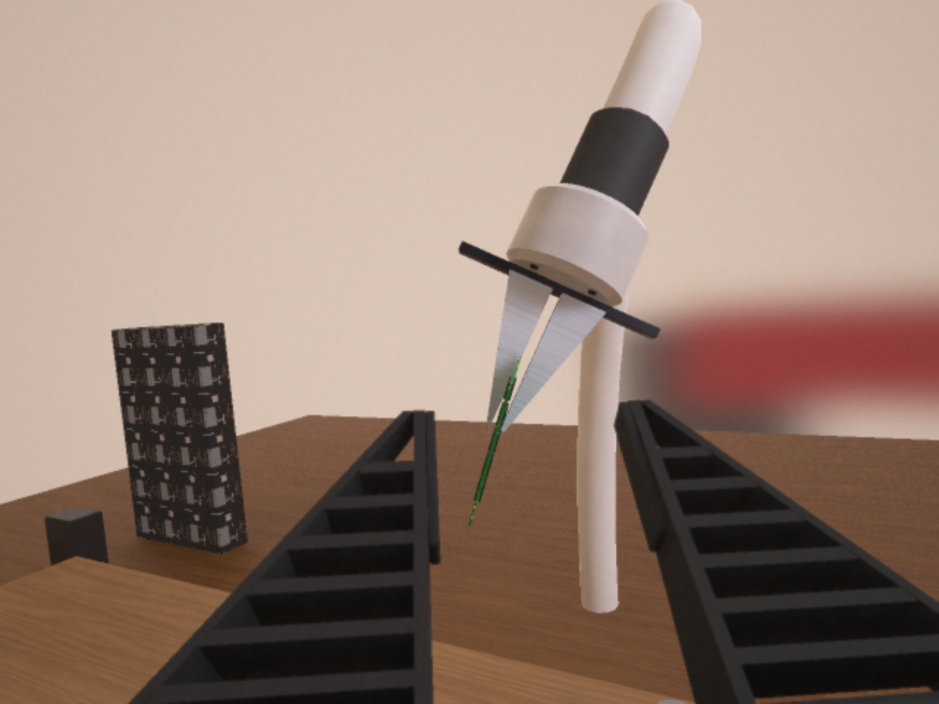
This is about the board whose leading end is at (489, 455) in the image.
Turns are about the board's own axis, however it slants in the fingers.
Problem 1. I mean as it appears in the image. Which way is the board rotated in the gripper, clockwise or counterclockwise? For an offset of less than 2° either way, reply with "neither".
counterclockwise
